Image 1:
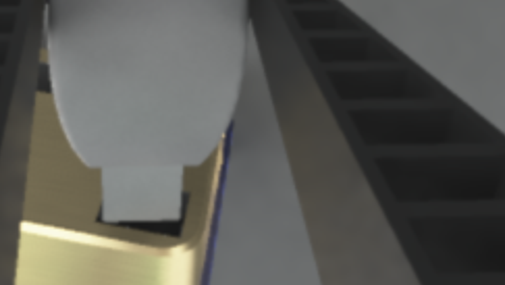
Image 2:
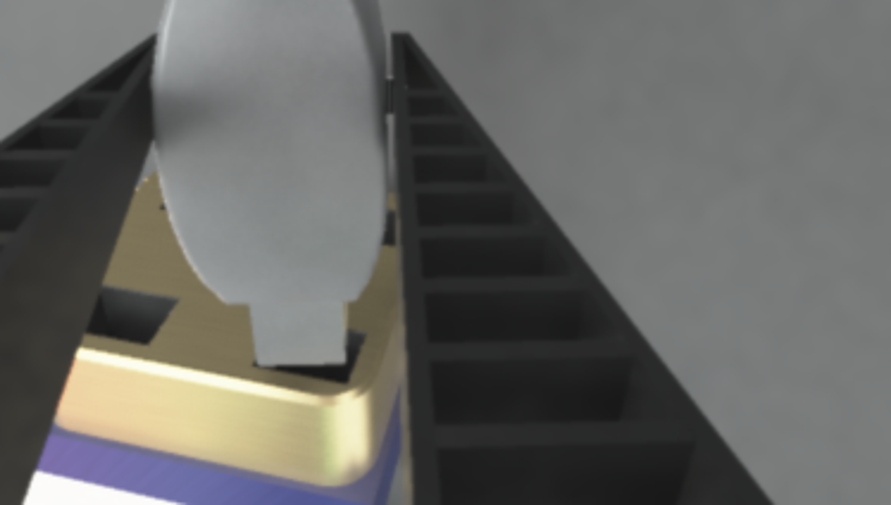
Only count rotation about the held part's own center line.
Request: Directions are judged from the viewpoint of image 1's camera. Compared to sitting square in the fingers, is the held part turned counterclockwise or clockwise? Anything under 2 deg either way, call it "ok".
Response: ok
